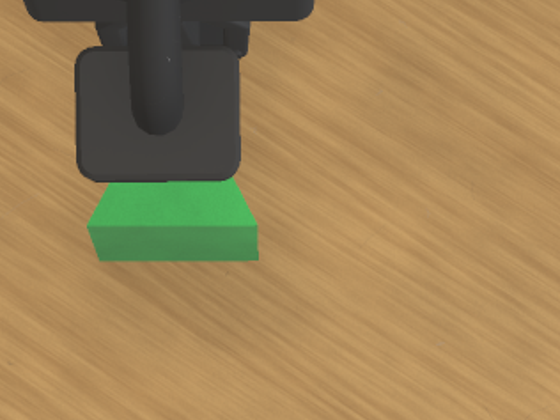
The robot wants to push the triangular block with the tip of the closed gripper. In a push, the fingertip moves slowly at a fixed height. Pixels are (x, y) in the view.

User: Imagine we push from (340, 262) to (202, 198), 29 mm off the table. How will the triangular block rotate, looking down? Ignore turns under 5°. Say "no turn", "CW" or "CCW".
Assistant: CW
